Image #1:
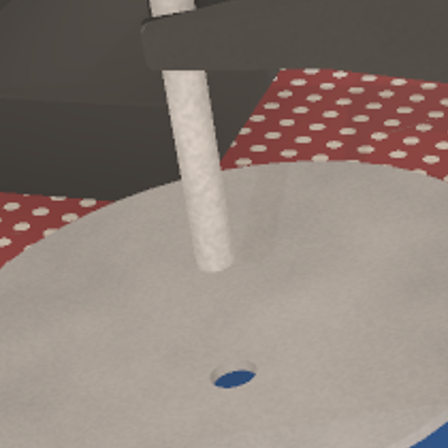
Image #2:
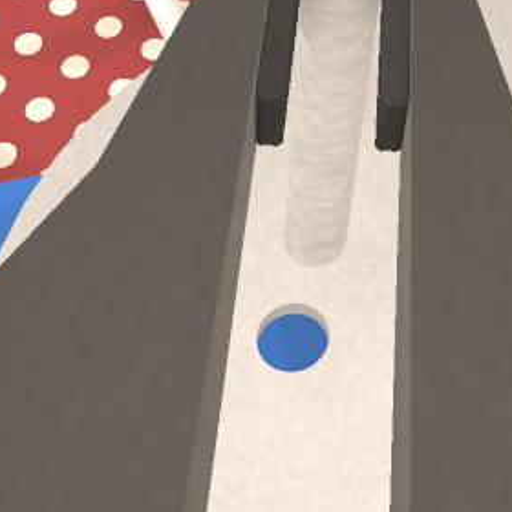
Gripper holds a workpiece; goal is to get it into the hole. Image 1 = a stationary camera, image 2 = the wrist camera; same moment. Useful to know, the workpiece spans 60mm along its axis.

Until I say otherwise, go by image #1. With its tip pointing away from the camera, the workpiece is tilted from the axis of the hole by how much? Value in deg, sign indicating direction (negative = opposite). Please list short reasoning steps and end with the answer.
If it were straight, the workpiece would be seen about 60° from end-on
It's seen about 61° from end-on
Its rear end leans 61 - 60 = 1° further from the camera, so its tip points nearer to the camera
Answer: -1

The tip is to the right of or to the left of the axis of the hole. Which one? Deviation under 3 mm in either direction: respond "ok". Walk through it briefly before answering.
Tip at (215, 261), hole at (233, 373)
Gap along the axis ≈ 17.7 mm
Pushed straight in, it lands at (238, 367)
Its miss has a component of 6.2 px to the right
Scale that way ≈ 6.99 px/mm
Offset = 6.2 / 6.99 = 0.9 mm
Answer: ok

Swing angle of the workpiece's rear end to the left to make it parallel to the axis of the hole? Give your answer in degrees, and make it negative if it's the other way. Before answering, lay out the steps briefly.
Tip at (215, 261)
30 mm back along its center line: (180, 50)
If it were straight, that would be at (171, 53)
The difference has a component of 9.4 px to the right
At about 8.15 px/mm, that's 9.4 / 8.15 = 1.2 mm
Its rear end leans asin(1.2 / 30) = 2° that way, so its tip points to the left
Answer: 2

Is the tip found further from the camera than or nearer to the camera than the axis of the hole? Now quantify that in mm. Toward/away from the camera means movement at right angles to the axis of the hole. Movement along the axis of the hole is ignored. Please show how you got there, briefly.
Image #1: tip at (215, 261), hole at (233, 373)
Image #2: tip at (315, 238), hole at (293, 336)
Let g be the gap along the axis, d the offset away from image #1's camera, and s the offset to the right in image #1
s ≈ 0.9 mm
In image #1 it looks 15.4 mm out along the axis: 0.83 g + 0.56 d = 15.4
In image #2 it looks 1.4 mm across the axis (right is positive): 0.99 d + 0.13 s = 1.4
Solving: g = 17.7 mm, d = 1.3 mm
Answer: 1.3 mm further

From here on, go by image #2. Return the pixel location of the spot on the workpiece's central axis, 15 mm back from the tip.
(326, 133)

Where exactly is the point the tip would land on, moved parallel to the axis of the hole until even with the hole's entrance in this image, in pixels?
(308, 343)
